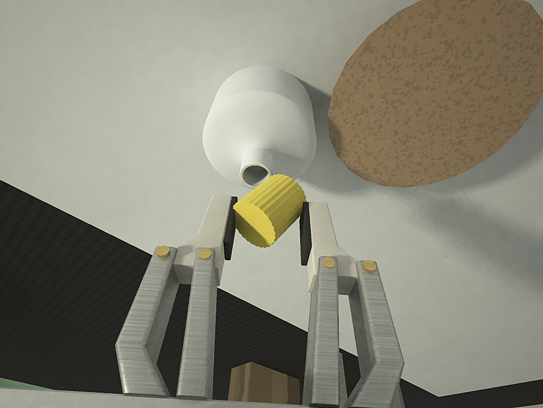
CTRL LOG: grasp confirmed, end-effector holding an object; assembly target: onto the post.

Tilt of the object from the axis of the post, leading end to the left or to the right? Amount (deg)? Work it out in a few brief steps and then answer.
Leading end at (285, 196)
20 mm back along its center line: (260, 218)
If it were straight, that would be at (285, 227)
The difference has a component of 25.1 px to the left
At about 2.31 px/mm, that's 25.1 / 2.31 = 10.9 mm
Its tail end leans asin(10.9 / 20) = 33° that way, so its leading end points to the right
So: right, 33 deg

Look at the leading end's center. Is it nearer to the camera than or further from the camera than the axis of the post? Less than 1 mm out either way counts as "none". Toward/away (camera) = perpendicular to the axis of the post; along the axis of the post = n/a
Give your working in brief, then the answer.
Leading end at (285, 196), post at (255, 176)
Gap along the axis ≈ 8.4 mm
Pushed straight on, it lands at (285, 184)
Its miss has a component of 6.6 px further from the camera
Scale that way ≈ 1.57 px/mm
Offset = 6.6 / 1.57 = 4.2 mm
So: further

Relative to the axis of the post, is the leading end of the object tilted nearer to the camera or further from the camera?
further

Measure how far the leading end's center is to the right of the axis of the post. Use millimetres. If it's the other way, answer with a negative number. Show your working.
Leading end at (285, 196), post at (255, 176)
Gap along the axis ≈ 8.4 mm
Pushed straight on, it lands at (285, 184)
Its miss has a component of 30.0 px to the right
Scale that way ≈ 2.02 px/mm
Offset = 30.0 / 2.02 = 14.9 mm
So: 14.9
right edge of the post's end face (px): (272, 177)
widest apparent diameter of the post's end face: 33 px
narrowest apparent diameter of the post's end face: 25 px
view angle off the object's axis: 46 deg
